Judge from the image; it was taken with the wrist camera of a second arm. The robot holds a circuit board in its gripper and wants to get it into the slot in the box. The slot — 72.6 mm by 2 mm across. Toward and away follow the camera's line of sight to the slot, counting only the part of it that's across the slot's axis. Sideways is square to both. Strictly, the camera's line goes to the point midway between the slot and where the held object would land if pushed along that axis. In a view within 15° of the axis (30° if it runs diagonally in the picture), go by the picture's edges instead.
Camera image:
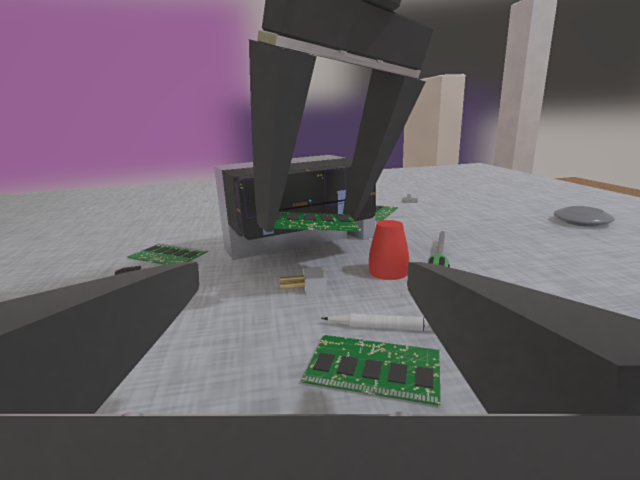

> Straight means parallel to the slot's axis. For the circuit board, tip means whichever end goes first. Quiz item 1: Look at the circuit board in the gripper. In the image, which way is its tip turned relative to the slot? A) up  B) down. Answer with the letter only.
A
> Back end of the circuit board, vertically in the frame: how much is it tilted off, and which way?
10°, down
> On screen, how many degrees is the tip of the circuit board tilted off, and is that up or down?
10°, up
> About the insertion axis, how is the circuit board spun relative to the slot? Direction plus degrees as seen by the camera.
CW 6°
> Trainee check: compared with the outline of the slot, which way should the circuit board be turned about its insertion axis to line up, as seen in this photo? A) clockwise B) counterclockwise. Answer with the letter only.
B
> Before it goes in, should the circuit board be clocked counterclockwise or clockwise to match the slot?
counterclockwise
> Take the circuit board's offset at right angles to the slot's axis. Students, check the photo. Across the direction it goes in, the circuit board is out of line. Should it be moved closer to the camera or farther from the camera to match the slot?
Farther
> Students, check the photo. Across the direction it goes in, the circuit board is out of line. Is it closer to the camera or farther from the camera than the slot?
Closer
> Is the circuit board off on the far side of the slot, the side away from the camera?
No
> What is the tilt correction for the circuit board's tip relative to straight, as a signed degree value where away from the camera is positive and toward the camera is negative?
-16°
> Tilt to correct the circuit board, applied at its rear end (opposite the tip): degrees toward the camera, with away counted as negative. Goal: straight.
-16°
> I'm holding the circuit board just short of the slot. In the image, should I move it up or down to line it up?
up
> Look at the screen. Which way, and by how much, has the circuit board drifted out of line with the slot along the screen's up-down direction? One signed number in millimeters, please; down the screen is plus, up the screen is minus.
+8 mm
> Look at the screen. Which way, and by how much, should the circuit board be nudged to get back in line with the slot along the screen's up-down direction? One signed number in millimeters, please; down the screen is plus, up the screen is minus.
-8 mm
